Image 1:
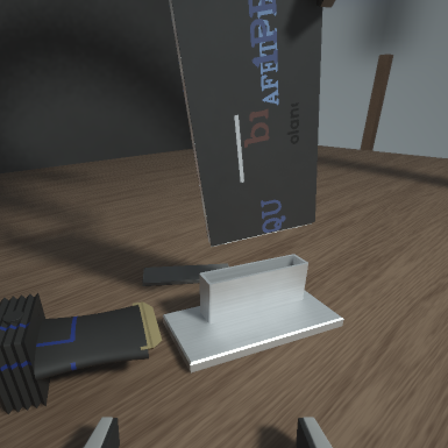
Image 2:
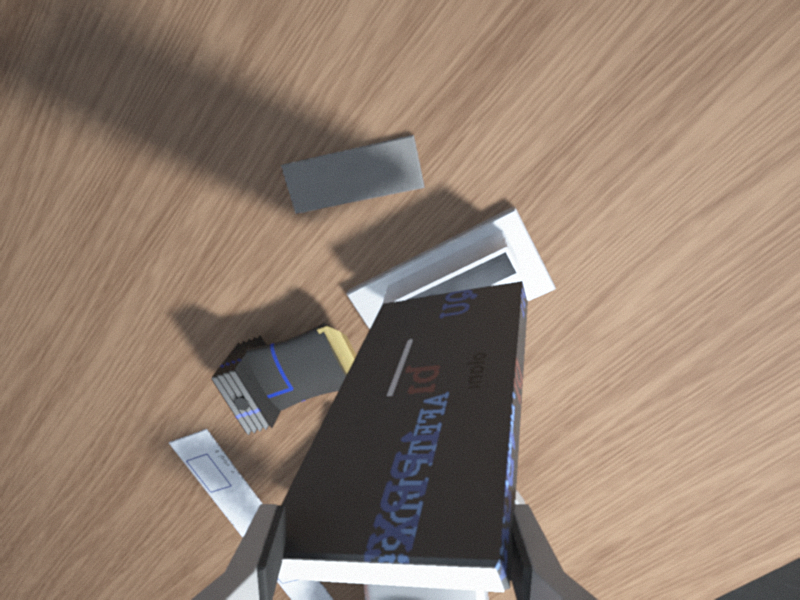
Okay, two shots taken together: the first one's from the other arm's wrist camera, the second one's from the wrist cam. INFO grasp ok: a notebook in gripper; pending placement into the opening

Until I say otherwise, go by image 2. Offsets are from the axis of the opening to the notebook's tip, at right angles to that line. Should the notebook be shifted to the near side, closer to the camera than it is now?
No
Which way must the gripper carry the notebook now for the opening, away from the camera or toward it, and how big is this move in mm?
Away from the camera, 5.3 mm.
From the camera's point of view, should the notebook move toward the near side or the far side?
Toward the far side.
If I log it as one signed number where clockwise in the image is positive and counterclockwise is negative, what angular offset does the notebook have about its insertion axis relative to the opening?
12°
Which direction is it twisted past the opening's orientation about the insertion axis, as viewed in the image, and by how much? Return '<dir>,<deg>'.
clockwise,12
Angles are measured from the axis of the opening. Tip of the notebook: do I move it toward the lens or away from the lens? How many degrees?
Away from the lens, 7°
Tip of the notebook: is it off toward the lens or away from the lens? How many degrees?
Toward the lens, 7°
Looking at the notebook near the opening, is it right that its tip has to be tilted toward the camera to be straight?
No
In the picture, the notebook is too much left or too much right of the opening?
Too much right
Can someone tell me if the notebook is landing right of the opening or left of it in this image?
It's landing right of it.
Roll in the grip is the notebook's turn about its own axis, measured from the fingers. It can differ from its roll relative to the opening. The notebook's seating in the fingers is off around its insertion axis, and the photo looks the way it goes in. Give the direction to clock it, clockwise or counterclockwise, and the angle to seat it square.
clockwise, 19°
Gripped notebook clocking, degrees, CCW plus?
+19°
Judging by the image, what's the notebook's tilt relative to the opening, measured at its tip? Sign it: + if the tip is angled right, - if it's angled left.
8°
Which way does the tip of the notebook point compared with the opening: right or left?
Right
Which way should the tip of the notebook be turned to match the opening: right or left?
Left
